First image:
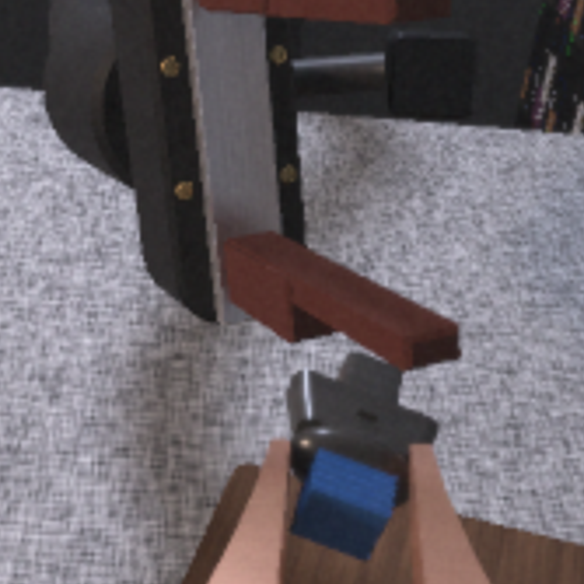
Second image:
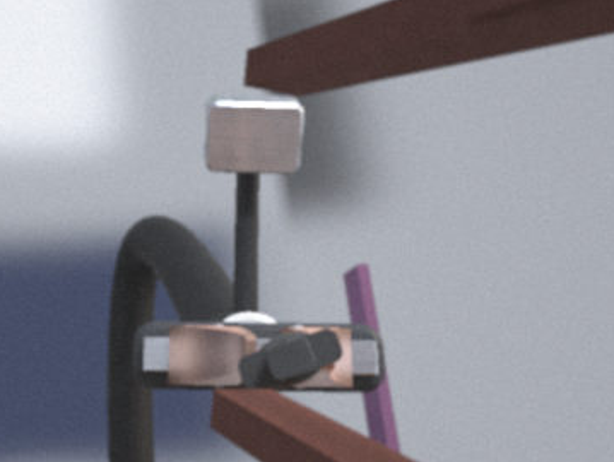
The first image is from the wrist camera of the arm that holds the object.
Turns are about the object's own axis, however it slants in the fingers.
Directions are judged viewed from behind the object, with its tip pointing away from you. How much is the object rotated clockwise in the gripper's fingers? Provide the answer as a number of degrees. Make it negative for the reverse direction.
19

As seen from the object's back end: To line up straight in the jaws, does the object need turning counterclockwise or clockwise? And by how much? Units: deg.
Counterclockwise, 19°

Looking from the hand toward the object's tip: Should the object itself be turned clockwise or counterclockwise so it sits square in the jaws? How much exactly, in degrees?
Counterclockwise, 19°

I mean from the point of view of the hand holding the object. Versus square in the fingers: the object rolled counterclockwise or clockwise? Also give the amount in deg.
Clockwise, 19°
